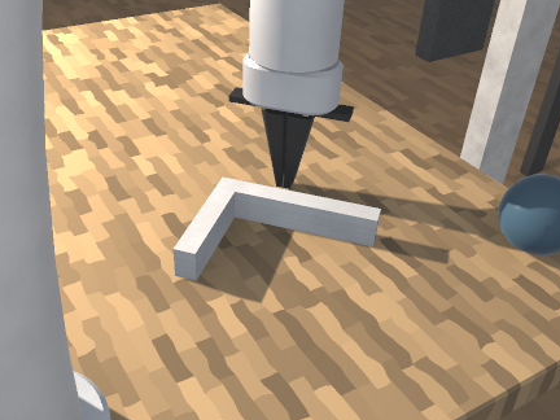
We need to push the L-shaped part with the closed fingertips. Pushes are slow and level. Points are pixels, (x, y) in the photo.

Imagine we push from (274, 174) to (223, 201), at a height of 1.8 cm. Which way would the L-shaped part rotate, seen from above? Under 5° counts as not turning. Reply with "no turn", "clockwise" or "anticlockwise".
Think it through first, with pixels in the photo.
In the photo, it goes mostly left.
The center of mass is at (262, 218). Projected to the push's height, it's at (262, 212).
The push's line passes above the center of mass.
Pushing left, above the center of mass, turns it counterclockwise.
Answer: anticlockwise
